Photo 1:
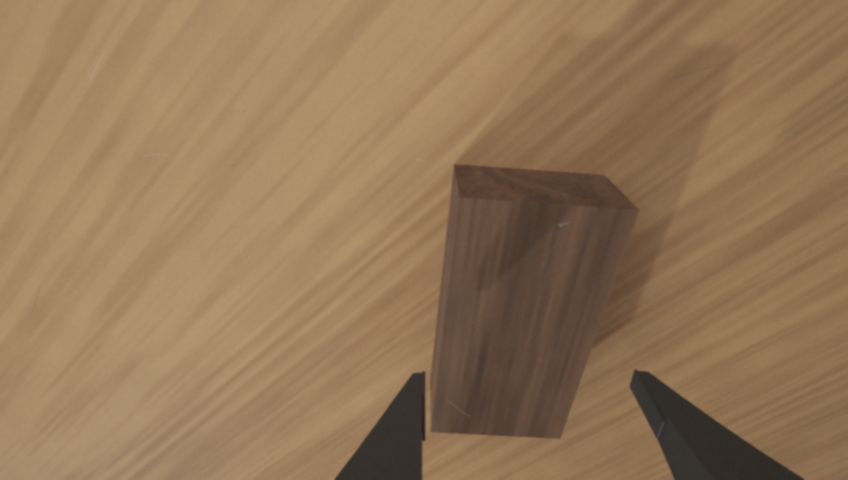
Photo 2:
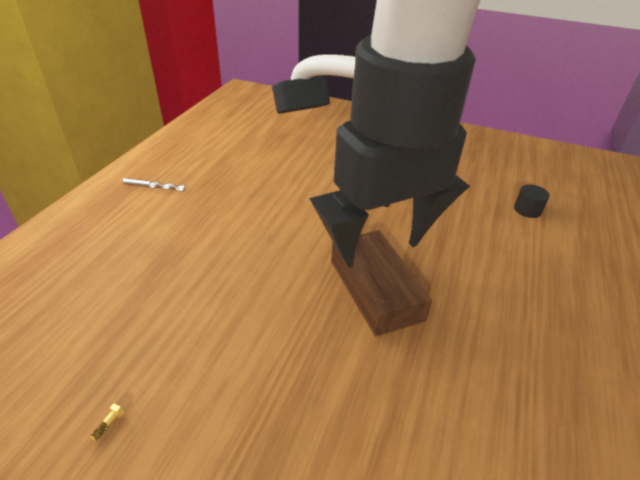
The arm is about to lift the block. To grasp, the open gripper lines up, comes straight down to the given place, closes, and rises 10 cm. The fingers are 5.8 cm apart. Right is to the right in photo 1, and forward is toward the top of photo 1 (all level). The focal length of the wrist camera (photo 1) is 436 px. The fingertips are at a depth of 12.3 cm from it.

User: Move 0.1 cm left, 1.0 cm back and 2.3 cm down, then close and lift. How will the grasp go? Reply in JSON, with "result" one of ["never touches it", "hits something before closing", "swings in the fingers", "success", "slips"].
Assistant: {"result": "success"}
